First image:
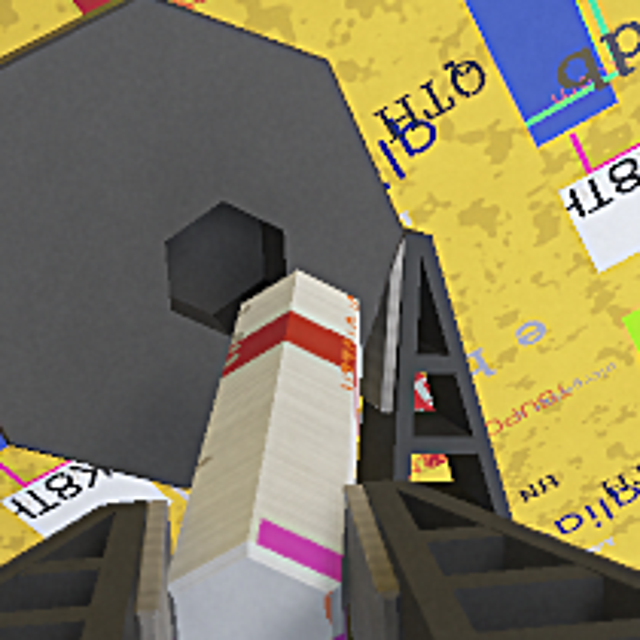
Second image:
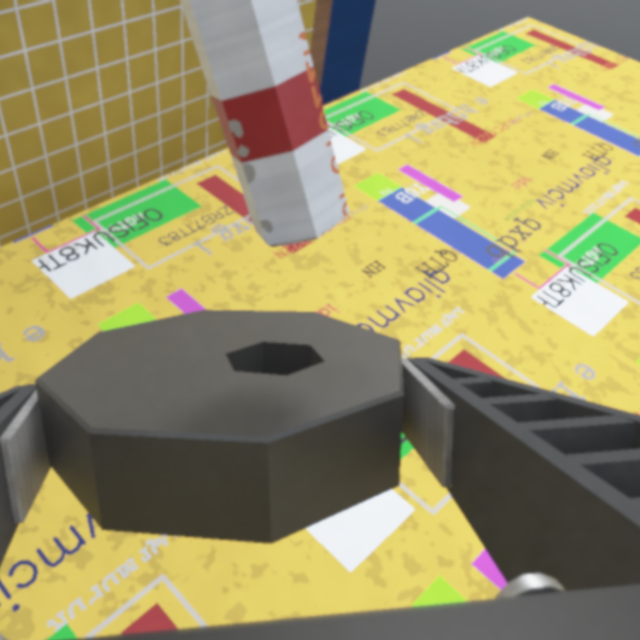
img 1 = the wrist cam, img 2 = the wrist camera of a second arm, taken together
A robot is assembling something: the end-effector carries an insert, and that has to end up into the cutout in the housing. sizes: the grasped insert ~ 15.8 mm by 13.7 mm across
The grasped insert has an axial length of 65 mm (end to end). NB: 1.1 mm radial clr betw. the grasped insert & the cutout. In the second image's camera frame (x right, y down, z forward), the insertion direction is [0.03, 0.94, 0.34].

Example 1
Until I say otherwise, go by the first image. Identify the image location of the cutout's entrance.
(227, 270)

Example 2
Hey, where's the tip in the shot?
(302, 331)

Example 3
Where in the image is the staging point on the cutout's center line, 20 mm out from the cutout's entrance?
(258, 299)

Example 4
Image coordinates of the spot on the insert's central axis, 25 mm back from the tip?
(288, 419)

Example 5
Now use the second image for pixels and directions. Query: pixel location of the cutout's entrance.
(274, 357)

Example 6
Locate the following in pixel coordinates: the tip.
(302, 227)

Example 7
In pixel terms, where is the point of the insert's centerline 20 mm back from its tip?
(266, 101)

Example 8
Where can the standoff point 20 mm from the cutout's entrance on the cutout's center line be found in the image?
(270, 243)

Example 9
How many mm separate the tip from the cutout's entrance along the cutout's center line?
23 mm

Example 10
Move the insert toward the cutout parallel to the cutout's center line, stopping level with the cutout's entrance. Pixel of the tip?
(304, 361)

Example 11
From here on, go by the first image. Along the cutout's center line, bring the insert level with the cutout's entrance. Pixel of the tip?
(262, 294)

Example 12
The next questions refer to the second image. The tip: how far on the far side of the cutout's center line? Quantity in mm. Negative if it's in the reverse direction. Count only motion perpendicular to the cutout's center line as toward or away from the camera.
-3

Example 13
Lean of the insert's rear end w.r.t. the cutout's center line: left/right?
left

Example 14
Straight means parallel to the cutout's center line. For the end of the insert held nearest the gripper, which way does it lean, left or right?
left

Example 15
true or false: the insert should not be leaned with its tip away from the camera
true

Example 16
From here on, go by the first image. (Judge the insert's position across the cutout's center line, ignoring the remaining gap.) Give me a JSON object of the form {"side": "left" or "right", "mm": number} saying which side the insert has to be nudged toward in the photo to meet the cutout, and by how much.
{"side": "left", "mm": 5}

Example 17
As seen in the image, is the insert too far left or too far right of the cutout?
Too far right
